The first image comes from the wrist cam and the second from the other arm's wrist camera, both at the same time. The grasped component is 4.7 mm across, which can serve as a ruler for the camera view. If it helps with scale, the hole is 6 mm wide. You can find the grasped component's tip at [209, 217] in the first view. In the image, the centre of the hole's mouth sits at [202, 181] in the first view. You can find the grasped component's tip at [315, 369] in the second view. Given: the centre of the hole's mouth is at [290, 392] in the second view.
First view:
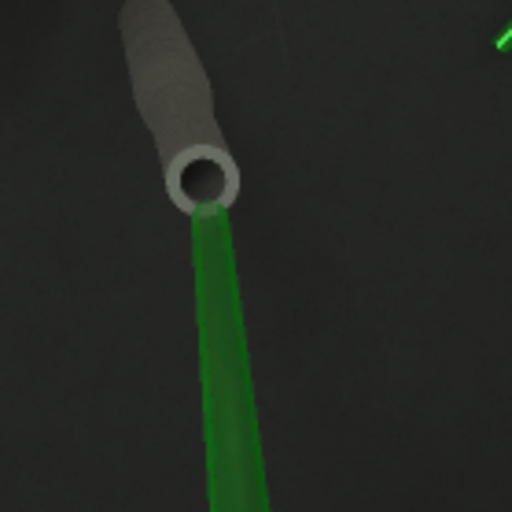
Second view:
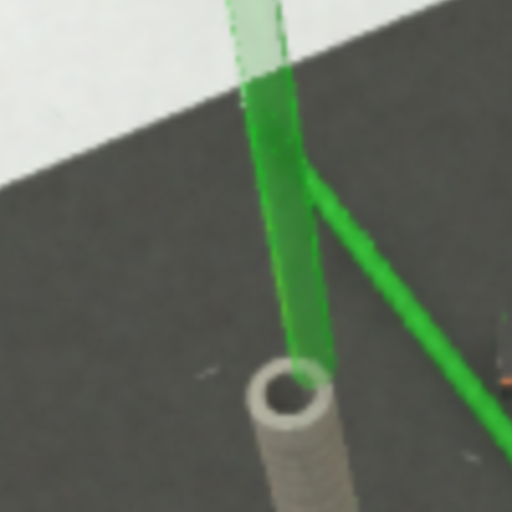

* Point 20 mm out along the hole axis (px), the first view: [217, 222]
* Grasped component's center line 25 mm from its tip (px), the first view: [217, 288]
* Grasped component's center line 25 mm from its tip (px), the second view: [294, 248]
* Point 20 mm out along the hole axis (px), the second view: [266, 290]
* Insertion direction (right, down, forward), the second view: [0.03, 0.64, 0.77]
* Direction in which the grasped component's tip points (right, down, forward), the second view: [-0.01, 0.59, 0.81]
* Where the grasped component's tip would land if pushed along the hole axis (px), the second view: [320, 394]
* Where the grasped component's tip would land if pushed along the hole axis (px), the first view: [206, 206]

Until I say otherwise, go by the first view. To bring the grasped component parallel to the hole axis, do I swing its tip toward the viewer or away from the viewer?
Away

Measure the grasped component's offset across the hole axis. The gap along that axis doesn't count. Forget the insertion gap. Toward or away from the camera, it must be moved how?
Toward the camera

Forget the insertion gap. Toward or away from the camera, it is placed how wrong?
Too far away from the camera

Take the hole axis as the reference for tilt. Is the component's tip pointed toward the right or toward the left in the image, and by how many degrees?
Toward the right, 4°

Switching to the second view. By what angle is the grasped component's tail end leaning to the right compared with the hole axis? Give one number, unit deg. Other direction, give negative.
1
